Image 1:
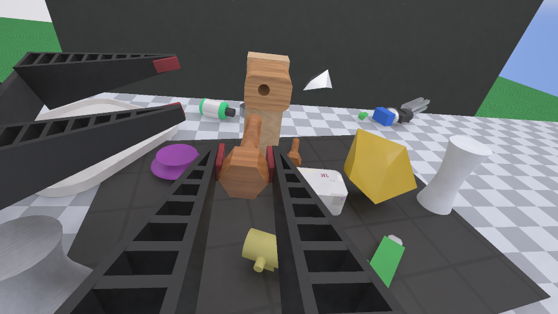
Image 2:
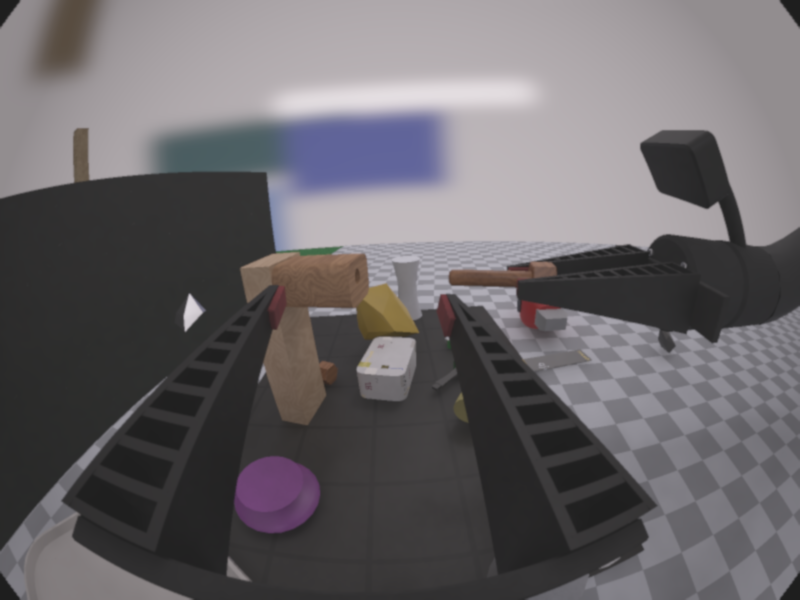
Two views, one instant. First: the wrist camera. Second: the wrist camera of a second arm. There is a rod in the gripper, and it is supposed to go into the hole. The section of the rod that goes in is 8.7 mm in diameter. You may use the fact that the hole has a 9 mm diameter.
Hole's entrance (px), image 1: (263, 90)
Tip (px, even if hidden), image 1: (255, 119)
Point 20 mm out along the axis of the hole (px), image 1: (263, 100)
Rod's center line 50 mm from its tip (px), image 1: (244, 173)
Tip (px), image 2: (449, 277)
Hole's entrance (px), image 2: (357, 276)
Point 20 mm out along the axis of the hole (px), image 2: (391, 275)
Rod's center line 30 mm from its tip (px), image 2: (506, 279)
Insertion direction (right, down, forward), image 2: [-0.98, -0.01, 0.19]
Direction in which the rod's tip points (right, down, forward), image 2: [-0.97, -0.03, 0.24]
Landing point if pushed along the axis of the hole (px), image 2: (354, 277)
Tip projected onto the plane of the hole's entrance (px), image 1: (257, 88)

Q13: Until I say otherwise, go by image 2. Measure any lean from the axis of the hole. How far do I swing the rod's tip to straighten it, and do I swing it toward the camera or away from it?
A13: 3.0°, toward the camera

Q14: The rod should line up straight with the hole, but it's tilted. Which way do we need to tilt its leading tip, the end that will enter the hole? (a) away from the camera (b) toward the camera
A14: b

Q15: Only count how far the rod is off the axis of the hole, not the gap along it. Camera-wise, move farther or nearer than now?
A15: Farther

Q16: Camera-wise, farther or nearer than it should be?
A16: Nearer
